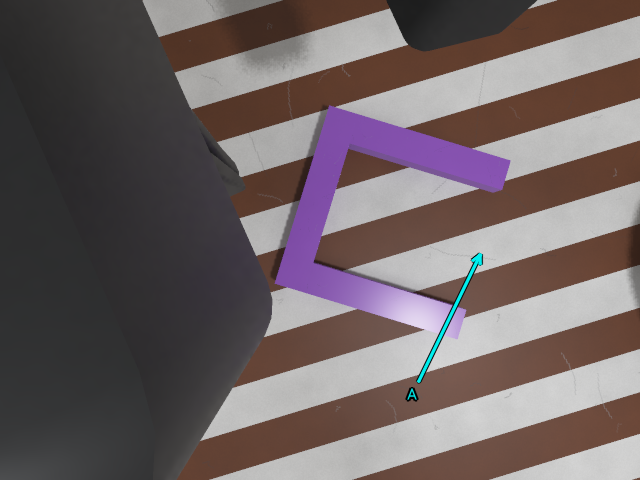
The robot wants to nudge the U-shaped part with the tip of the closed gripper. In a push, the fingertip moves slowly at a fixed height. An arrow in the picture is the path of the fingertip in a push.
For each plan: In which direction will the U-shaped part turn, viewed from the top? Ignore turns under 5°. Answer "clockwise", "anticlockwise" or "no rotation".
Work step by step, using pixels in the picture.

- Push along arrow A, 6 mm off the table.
Center of mass: [372, 216]
Path: [418, 381] to [480, 254]
Looking along the push, its line passes 65 mm right of the center of mass.
Pushing on the right turns it counterclockwise.
Answer: anticlockwise
